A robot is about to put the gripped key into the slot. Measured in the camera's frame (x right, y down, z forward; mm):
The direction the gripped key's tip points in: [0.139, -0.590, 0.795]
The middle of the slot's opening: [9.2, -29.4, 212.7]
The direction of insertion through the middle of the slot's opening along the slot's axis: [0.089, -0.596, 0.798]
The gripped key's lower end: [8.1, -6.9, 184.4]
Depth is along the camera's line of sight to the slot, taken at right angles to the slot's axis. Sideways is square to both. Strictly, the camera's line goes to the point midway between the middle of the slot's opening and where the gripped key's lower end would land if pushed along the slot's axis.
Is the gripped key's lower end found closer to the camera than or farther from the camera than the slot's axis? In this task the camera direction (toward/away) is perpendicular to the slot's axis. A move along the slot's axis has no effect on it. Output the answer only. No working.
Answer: farther
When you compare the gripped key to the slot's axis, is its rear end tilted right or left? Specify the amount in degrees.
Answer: left, 3°
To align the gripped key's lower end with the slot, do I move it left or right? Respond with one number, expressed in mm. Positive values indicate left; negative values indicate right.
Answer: +2
